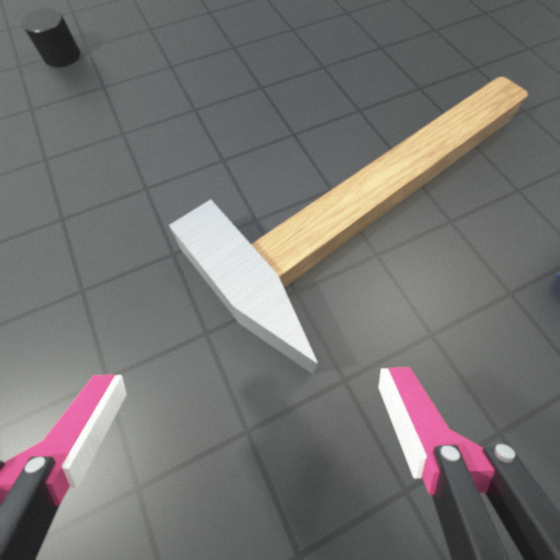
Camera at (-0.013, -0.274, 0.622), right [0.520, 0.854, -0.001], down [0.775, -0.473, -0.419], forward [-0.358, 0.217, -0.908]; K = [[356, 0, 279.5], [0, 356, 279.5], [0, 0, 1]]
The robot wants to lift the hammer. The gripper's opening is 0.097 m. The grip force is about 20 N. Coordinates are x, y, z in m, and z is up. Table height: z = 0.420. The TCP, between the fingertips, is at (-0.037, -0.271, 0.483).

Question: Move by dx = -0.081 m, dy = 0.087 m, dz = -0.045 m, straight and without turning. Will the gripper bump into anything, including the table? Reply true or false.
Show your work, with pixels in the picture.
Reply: Path of the gripper's tip: (252, 381) to (314, 206)
Height above the table: 0.063 m to 0.018 m
After 0.086 m, a finger hits the hammer at (207, 254).
Answer: true
